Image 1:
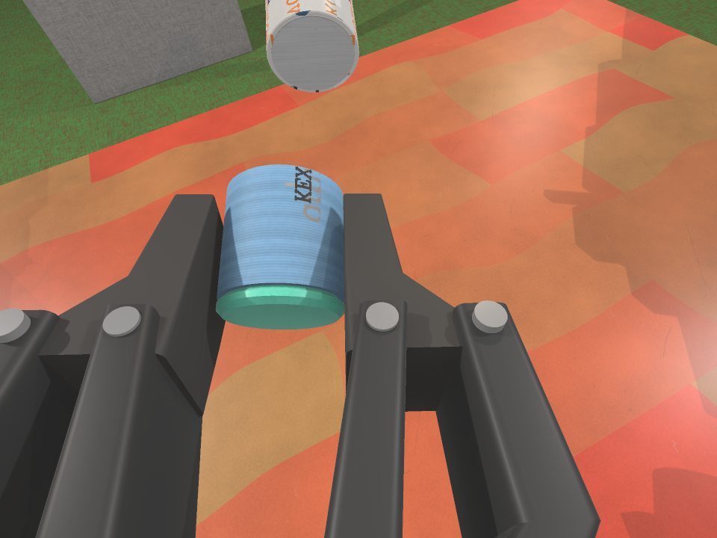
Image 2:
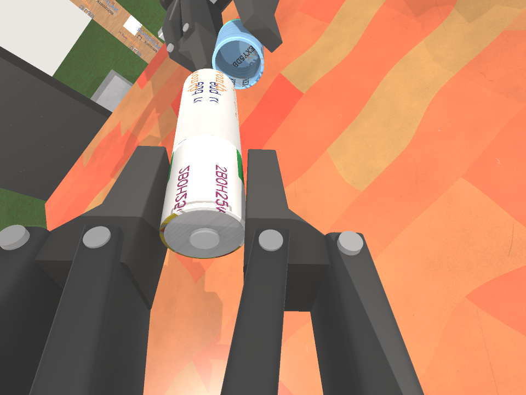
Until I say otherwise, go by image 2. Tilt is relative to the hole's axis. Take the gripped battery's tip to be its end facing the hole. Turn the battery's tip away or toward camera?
toward
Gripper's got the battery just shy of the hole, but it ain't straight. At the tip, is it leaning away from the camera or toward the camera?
Away
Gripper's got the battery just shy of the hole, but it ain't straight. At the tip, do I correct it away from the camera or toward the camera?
Toward
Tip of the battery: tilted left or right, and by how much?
Left by 5°
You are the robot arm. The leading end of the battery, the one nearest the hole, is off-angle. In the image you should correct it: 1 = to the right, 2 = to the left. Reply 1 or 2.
1
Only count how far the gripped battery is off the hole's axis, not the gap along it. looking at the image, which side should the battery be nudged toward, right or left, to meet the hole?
right
